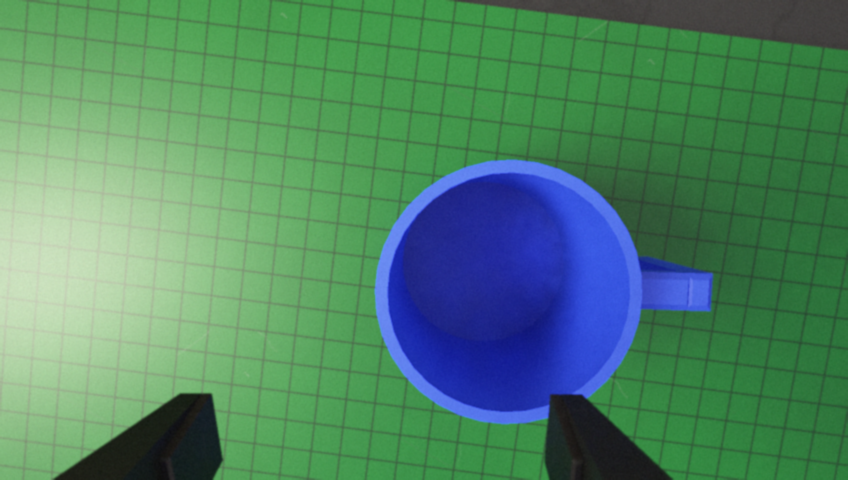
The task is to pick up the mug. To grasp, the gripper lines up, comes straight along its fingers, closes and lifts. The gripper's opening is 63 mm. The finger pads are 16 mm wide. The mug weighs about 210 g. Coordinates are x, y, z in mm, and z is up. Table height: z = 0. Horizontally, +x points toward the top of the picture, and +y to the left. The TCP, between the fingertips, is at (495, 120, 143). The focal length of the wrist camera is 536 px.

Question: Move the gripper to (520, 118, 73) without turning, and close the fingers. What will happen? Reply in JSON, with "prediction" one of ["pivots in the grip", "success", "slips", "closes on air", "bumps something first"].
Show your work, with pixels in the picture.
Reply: Open fingertips: (310, 260) and (507, 260)
Their height above the table: 73 mm
Way in: clear.
The fingers overlap it by 15 mm from their tips.
Width at the pads: 7 mm
Once gripped, the pads press on it about 10° from head-on.
Weight: about 210 g
Center of mass: (506, 272)
The pads can hold that.
Answer: {"prediction": "success"}

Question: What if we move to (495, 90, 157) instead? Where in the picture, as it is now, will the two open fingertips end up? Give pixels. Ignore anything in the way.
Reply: (361, 464) and (745, 466)

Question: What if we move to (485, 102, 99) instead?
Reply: (346, 396) and (576, 397)

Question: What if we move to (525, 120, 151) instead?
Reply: (193, 279) and (560, 279)

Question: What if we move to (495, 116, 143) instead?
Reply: (237, 426) and (565, 427)

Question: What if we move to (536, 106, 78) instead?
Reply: (343, 210) and (550, 209)

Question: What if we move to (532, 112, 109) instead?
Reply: (298, 228) and (551, 228)
